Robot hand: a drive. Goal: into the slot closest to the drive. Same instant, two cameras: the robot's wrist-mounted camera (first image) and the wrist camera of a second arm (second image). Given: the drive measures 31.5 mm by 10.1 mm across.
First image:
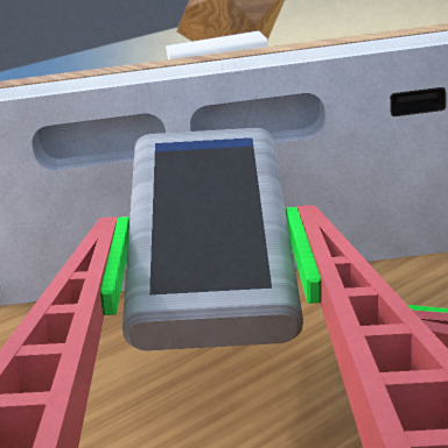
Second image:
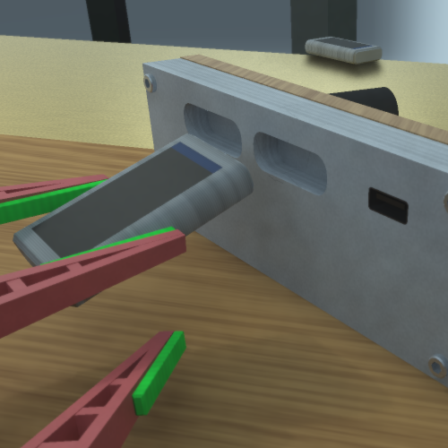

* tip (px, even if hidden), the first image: (204, 145)
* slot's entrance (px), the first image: (257, 122)
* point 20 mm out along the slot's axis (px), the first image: (264, 147)
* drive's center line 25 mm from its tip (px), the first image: (207, 217)
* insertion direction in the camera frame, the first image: [-0.01, -0.35, 0.94]
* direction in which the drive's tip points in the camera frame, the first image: [-0.03, -0.63, 0.78]
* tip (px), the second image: (221, 160)
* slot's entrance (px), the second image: (288, 162)
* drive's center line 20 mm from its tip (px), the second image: (161, 197)
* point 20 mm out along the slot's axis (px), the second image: (226, 179)
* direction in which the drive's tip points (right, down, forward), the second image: [0.72, -0.58, 0.40]
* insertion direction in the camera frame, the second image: [0.72, -0.33, 0.60]
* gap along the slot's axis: 13 mm
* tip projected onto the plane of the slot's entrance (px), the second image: (259, 151)
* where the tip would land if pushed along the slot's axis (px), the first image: (203, 129)
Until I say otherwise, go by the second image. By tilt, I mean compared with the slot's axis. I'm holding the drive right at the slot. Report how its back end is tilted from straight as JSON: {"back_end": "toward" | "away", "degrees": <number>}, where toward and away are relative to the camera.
{"back_end": "away", "degrees": 9}
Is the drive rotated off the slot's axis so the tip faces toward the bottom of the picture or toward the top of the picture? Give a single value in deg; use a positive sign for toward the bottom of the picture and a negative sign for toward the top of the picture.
-16
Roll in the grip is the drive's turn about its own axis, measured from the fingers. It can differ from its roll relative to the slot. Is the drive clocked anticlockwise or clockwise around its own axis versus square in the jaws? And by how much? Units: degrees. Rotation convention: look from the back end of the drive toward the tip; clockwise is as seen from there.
0°
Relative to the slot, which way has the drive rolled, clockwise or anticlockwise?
clockwise
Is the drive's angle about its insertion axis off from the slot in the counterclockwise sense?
No.
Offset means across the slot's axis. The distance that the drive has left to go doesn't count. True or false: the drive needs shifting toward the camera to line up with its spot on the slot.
True
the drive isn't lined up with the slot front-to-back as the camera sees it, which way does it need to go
forward, toward the camera
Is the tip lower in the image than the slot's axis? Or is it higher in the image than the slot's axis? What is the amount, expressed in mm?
5 mm higher
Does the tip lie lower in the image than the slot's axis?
no
